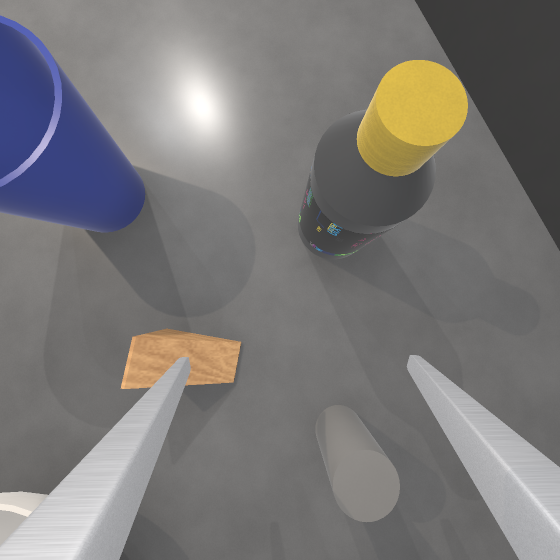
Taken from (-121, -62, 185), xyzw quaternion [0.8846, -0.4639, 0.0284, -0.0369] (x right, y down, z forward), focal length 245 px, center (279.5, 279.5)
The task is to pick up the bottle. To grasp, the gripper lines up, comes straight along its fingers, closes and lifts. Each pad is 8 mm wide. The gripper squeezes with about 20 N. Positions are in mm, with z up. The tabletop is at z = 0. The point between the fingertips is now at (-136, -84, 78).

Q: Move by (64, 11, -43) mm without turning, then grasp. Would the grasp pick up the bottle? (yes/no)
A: no
